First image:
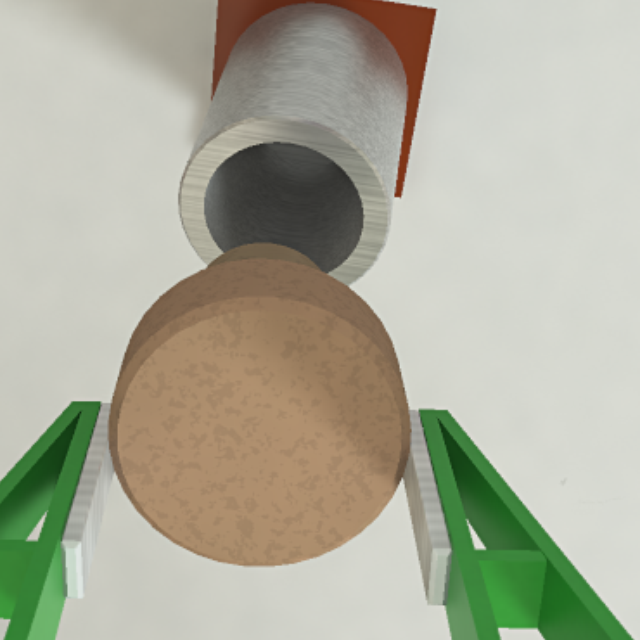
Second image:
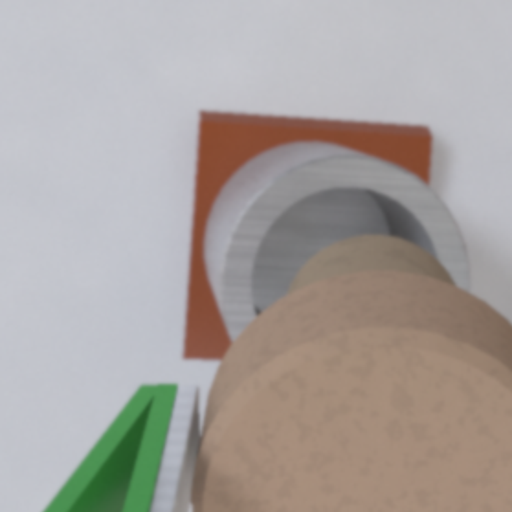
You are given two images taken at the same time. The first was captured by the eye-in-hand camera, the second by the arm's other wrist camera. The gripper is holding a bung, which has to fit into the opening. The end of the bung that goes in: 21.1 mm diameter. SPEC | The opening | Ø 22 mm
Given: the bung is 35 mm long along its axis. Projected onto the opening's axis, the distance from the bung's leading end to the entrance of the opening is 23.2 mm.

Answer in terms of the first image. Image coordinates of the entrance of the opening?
(283, 214)
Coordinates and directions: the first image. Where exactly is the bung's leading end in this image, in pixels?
(262, 312)
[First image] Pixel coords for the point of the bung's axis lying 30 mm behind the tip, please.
(260, 422)
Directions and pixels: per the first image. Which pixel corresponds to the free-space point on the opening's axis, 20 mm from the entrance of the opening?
(261, 299)
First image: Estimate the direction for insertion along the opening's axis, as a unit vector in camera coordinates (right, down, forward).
[0.13, -0.64, 0.76]
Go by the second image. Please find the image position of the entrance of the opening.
(346, 282)
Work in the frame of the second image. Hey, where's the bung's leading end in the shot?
(373, 319)
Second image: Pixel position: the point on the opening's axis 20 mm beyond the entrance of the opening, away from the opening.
(374, 309)
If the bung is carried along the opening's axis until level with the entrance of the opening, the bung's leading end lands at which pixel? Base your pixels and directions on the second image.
(340, 286)
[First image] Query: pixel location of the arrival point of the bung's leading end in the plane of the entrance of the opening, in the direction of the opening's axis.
(288, 212)
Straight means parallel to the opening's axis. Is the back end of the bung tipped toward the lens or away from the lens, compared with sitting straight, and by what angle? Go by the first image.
Toward the lens, 16°
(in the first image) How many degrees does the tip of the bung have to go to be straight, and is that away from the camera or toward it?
16°, toward the camera
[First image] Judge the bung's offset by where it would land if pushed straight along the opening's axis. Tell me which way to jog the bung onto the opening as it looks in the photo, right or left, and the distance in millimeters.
Left, 0.6 millimeters
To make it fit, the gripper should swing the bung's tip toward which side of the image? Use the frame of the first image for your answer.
Right
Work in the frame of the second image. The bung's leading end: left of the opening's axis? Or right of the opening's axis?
left
